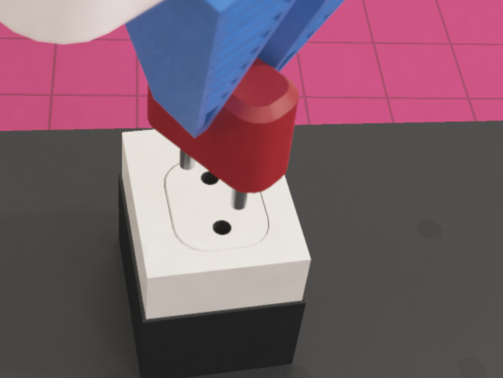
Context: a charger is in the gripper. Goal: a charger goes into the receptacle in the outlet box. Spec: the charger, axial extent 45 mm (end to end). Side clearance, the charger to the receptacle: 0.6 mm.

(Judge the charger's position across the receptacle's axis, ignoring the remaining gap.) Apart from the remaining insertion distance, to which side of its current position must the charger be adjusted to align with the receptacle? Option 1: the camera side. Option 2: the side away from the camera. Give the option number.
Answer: 2
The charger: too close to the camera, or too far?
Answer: Too close
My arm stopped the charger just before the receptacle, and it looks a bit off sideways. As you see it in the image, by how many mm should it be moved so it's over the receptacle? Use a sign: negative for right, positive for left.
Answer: -1.5 mm
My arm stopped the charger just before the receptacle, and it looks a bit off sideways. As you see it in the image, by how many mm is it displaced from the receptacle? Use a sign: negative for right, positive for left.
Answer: +1.5 mm
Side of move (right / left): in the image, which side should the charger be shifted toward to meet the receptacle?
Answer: Right
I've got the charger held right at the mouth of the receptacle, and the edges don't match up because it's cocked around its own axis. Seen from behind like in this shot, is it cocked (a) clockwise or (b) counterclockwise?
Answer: b
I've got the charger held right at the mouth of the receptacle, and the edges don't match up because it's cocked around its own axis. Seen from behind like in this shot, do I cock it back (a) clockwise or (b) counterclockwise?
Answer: a
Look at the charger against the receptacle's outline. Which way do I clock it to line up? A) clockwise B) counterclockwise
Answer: A
